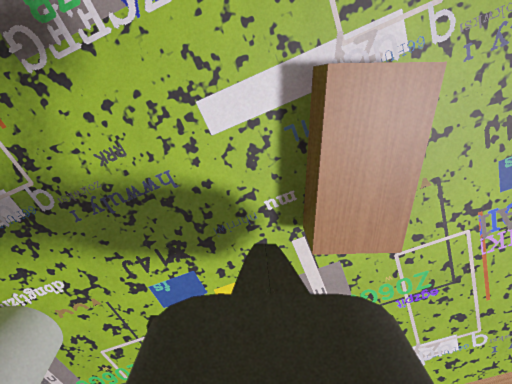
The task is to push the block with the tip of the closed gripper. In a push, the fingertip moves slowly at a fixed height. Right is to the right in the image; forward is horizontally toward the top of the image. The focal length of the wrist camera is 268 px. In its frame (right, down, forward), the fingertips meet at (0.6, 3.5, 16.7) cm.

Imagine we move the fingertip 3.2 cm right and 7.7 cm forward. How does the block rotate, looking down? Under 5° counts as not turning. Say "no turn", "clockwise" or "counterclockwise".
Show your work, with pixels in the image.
The push goes from (264, 247) to (329, 121).
In the image, it goes mostly up.
The center of mass is at (358, 162). Projected to the push's height, it's at (365, 168).
The push's line passes left of the center of mass.
Pushing up, left of the center of mass, turns it clockwise.
Answer: clockwise
